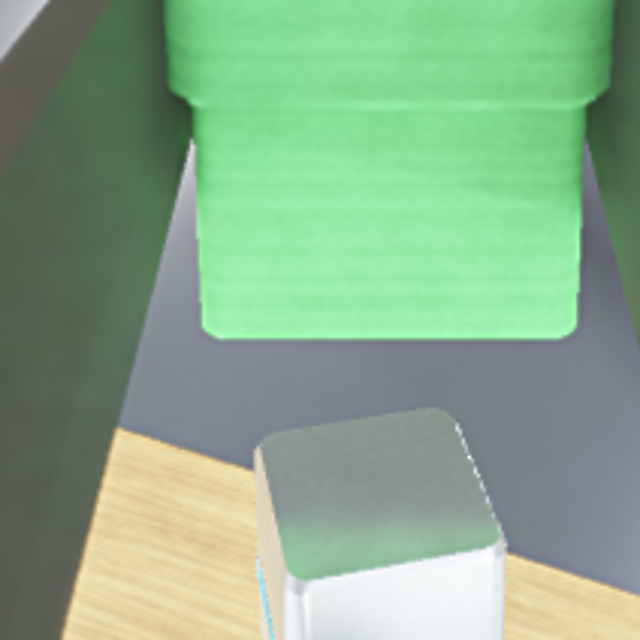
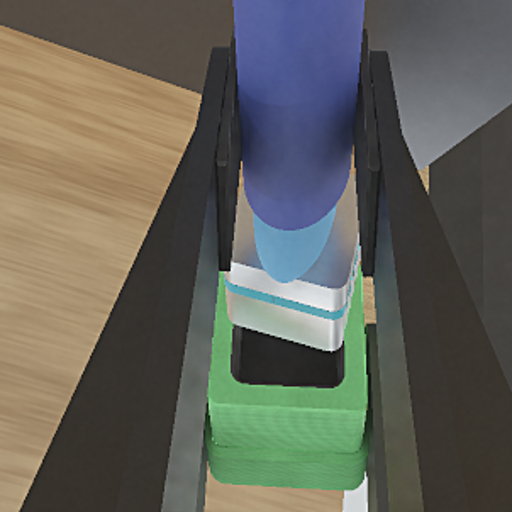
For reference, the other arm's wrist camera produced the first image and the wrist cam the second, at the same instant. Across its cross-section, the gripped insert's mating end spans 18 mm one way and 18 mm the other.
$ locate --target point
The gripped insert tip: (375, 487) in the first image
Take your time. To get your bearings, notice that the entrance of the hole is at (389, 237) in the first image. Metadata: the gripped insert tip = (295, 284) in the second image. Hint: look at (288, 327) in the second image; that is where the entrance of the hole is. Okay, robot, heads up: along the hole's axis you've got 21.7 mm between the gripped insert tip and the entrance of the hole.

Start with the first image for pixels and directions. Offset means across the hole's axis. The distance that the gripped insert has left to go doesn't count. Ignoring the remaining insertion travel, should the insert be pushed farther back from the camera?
Yes.

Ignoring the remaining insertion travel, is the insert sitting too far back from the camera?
No.

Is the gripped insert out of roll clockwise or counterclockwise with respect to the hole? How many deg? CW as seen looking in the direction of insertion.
Clockwise, 13°

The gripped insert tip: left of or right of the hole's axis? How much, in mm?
Left, 1 mm

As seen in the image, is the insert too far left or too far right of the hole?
Too far left

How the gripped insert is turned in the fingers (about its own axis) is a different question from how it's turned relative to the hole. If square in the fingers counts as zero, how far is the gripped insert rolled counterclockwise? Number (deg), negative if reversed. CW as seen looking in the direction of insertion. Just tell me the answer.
-13

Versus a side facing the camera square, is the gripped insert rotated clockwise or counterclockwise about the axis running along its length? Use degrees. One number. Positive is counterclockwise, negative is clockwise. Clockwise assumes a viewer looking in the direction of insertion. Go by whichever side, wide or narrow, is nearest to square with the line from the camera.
-12
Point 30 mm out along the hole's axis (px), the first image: (389, 541)
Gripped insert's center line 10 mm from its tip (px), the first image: (375, 584)
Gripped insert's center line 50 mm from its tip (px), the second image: (298, 89)
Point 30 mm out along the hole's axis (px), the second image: (288, 240)
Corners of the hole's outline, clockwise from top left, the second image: (239, 275), (339, 279), (341, 385), (233, 379)
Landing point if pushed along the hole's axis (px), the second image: (294, 344)
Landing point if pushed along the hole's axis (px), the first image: (374, 258)
